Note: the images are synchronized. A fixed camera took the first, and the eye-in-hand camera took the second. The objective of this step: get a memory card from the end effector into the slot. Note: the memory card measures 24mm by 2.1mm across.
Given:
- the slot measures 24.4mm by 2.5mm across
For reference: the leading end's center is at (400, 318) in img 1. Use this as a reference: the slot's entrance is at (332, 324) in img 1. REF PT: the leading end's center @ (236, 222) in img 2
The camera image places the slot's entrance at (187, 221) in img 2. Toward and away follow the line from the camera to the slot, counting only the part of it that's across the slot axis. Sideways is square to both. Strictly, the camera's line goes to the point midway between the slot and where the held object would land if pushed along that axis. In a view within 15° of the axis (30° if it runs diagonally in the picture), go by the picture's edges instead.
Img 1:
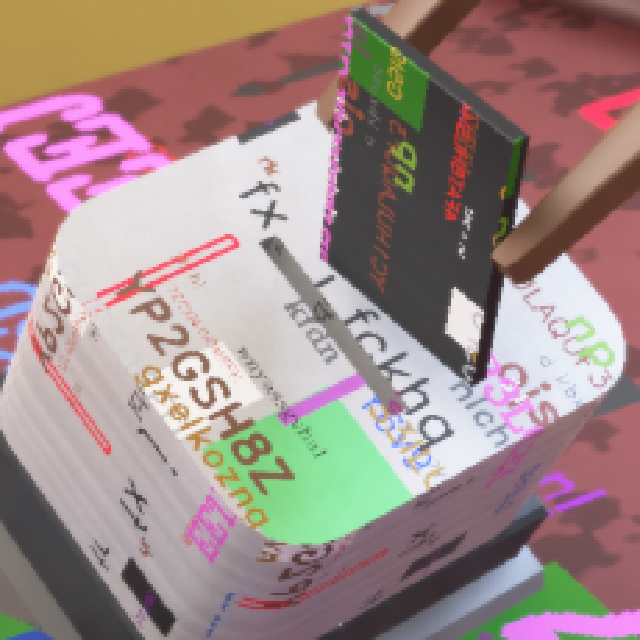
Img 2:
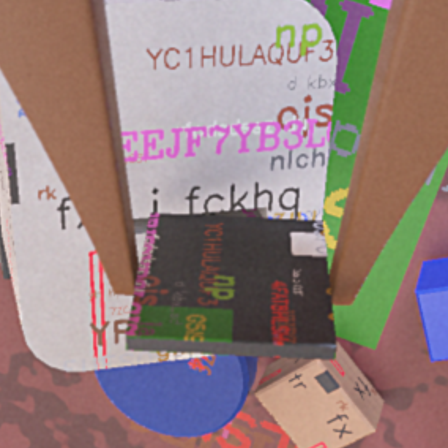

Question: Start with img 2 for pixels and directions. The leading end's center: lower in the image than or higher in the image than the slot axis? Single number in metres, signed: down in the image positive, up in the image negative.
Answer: -0.0023

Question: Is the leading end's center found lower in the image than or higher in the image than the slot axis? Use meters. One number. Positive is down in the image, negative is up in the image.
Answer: -0.0023

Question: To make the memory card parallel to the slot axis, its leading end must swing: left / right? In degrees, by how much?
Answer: left, 17°

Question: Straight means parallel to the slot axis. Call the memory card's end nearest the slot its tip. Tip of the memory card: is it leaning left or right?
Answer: Right.
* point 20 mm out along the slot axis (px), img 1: (391, 216)
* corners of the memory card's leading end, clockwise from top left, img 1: (318, 258), (334, 251), (485, 381), (470, 389)
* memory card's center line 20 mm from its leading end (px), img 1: (421, 169)
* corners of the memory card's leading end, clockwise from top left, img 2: (150, 211), (323, 219), (321, 233), (150, 225)
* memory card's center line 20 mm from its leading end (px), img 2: (233, 295)
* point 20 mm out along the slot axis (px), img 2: (224, 286)
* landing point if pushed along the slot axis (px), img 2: (223, 202)
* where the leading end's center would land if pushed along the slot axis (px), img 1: (379, 353)

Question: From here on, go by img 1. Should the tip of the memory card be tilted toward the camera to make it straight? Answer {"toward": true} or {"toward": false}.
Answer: {"toward": false}

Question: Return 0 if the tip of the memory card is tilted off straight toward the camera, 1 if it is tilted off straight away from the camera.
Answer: 0

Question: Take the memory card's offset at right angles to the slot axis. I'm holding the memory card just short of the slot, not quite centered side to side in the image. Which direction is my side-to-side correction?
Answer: Leftward.

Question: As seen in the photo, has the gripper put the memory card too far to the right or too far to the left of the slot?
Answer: It has put it too far to the right.
